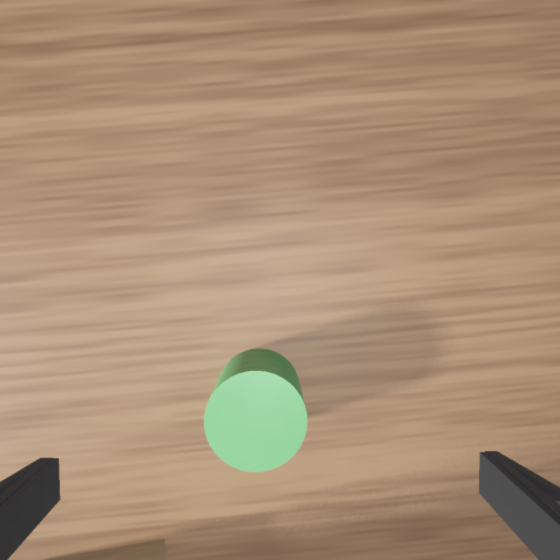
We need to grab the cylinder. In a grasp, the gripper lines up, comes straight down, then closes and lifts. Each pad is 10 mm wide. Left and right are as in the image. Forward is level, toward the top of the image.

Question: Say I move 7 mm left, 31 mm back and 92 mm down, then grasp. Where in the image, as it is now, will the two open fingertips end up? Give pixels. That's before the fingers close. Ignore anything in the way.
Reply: [151, 434] and [358, 431]

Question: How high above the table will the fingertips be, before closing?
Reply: 54 mm

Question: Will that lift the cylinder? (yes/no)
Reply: no

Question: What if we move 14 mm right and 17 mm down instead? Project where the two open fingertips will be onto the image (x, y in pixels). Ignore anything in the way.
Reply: [147, 443] and [497, 438]

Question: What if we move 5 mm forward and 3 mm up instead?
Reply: [53, 464] and [487, 458]

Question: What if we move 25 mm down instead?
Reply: [105, 431] and [435, 427]

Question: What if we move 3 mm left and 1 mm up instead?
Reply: [46, 480] and [469, 474]
